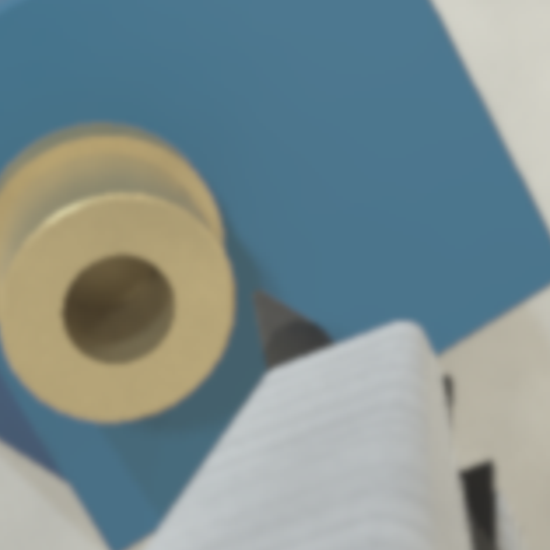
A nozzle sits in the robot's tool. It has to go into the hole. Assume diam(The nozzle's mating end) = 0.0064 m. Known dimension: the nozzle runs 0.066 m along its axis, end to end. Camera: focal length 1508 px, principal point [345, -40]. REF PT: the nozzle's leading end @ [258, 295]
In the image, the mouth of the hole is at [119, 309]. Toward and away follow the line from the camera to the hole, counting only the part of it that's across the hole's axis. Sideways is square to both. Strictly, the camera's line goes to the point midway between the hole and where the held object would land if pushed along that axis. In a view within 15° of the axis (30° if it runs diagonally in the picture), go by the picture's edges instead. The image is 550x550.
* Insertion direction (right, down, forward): [-0.24, -0.10, 0.97]
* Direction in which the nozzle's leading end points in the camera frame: [-0.24, -0.06, 0.97]
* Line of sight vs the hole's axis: 20°
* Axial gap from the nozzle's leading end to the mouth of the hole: 11 mm
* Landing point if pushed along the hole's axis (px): [240, 264]
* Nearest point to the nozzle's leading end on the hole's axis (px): [129, 344]

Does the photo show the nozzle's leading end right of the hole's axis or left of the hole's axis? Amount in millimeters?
14 mm right

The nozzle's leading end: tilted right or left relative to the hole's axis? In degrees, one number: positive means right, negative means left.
-1
